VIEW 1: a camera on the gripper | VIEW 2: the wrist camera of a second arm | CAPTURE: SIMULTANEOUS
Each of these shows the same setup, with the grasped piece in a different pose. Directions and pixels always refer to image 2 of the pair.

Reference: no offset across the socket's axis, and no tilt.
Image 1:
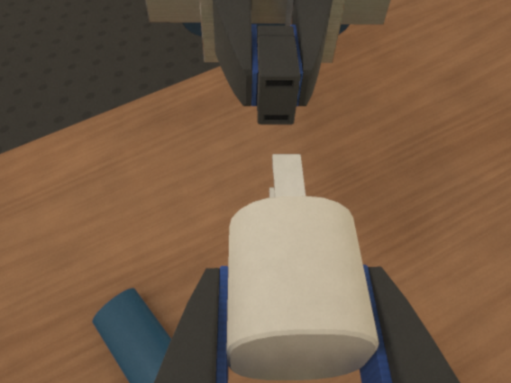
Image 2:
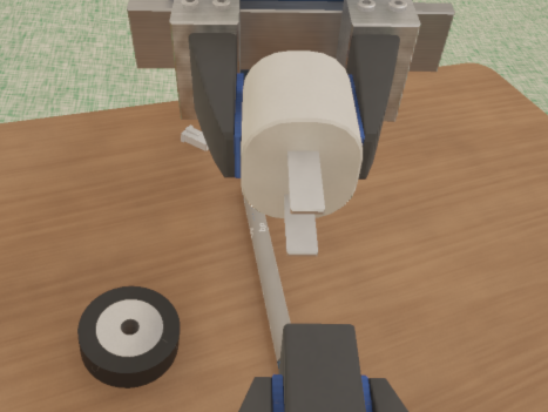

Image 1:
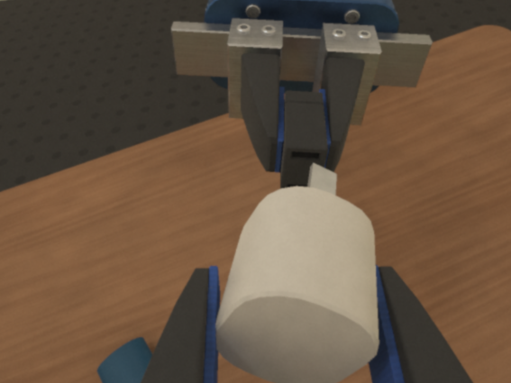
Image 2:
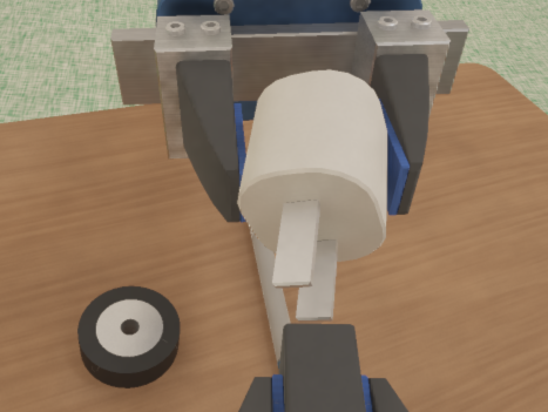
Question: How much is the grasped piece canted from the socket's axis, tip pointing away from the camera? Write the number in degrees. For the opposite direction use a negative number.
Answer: 6
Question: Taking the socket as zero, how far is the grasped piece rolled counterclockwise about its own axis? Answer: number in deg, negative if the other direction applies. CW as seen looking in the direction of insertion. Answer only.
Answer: -21
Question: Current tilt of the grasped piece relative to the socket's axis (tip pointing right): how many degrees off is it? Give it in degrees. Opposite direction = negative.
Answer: -9
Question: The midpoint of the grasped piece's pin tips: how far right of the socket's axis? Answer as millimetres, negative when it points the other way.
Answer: -1.1
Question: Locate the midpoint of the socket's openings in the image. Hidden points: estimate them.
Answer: (313, 352)
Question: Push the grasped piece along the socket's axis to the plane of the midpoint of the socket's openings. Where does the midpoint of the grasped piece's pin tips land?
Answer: (305, 342)
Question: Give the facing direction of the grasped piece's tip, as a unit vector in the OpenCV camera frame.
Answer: [-0.15, 0.82, -0.55]

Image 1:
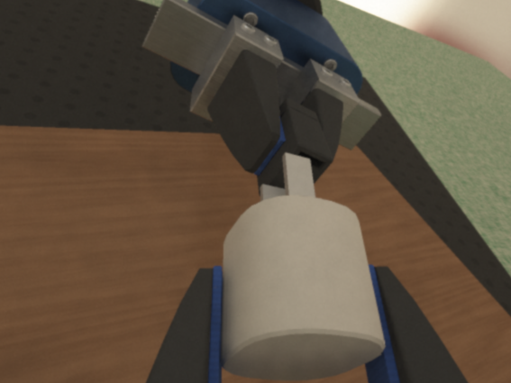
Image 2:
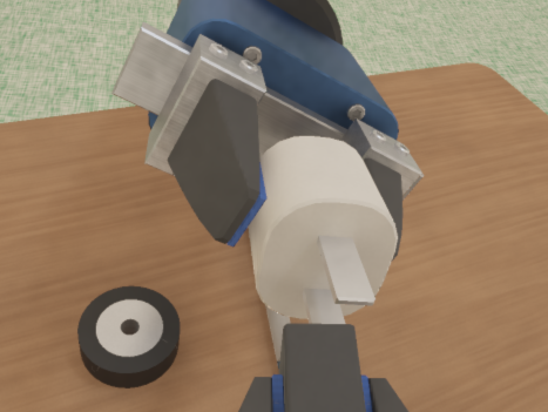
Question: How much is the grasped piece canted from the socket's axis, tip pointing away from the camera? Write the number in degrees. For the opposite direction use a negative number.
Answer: -12
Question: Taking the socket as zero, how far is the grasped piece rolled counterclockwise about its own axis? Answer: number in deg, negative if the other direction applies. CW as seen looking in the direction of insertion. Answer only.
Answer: 9
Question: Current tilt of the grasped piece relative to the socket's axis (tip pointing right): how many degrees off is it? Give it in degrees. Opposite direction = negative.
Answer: 7
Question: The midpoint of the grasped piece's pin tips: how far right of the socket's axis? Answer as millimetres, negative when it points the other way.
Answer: 5.5
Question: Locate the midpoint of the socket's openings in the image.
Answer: (313, 352)
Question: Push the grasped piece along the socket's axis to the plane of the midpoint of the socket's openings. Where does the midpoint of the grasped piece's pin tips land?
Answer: (347, 346)
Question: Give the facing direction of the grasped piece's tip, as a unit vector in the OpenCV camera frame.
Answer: [0.08, 0.58, -0.81]

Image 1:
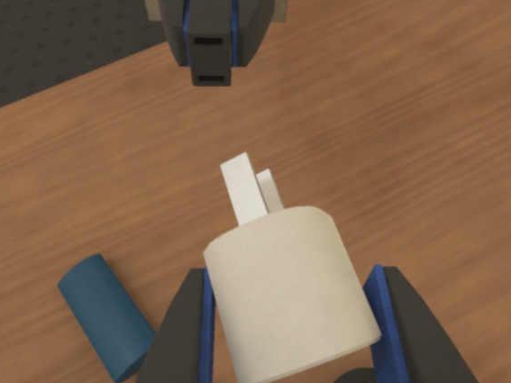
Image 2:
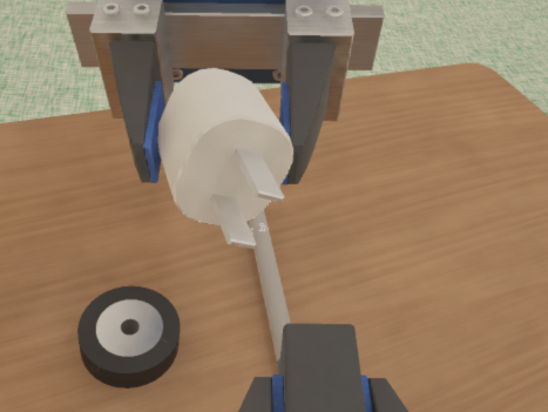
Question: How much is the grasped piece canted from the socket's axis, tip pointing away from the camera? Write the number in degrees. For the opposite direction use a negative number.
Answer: -7
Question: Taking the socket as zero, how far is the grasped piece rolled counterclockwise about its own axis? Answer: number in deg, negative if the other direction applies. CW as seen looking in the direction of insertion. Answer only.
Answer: 28
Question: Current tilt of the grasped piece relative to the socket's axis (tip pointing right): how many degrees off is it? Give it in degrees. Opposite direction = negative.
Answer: 18
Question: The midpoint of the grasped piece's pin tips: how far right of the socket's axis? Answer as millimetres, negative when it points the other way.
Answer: -9.5
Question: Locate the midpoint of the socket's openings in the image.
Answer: (313, 352)
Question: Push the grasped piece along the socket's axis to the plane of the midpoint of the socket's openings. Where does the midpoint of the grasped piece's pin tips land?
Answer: (255, 361)
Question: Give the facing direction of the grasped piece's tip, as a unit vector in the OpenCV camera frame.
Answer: [0.29, 0.62, -0.73]

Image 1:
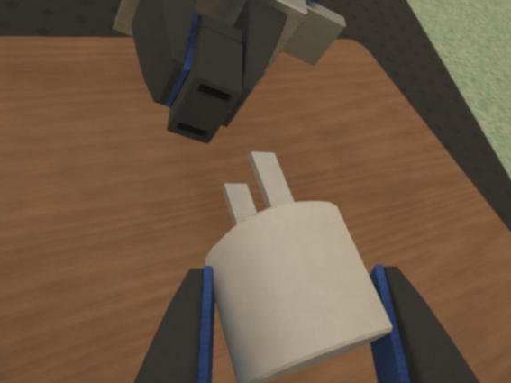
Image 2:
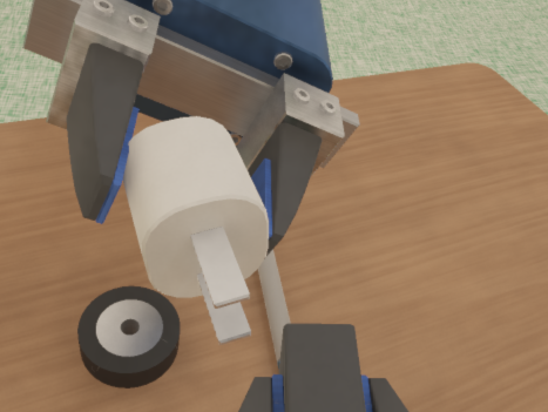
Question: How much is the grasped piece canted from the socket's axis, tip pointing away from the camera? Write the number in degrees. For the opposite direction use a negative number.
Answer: 1
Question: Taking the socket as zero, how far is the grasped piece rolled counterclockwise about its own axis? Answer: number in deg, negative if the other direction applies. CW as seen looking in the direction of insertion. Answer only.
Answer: -2
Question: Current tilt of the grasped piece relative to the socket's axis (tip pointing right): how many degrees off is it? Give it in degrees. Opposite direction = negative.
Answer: 19
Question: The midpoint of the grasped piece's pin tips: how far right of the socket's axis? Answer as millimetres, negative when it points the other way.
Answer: -13.3
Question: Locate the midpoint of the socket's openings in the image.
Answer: (313, 352)
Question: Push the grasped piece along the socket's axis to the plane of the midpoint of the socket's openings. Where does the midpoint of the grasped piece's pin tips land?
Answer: (233, 363)
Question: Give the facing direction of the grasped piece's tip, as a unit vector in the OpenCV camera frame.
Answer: [0.32, 0.71, -0.62]
